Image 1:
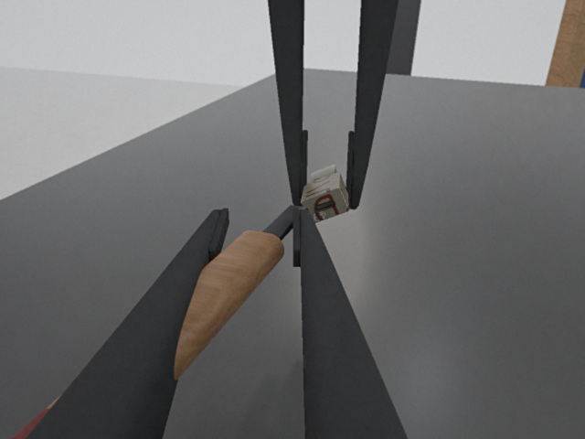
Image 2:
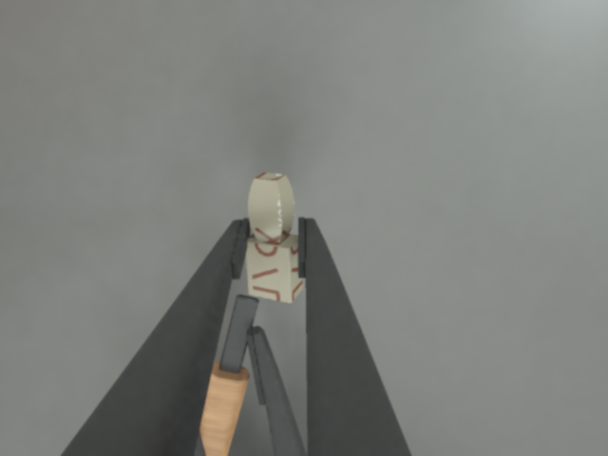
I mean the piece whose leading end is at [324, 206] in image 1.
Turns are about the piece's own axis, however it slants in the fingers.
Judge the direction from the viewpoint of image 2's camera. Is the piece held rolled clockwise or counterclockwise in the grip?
clockwise

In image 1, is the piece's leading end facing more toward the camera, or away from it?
toward

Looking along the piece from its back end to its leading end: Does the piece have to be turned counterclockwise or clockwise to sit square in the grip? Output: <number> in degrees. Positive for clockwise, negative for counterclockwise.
-23

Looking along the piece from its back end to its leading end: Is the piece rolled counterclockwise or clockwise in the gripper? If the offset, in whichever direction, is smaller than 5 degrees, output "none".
clockwise
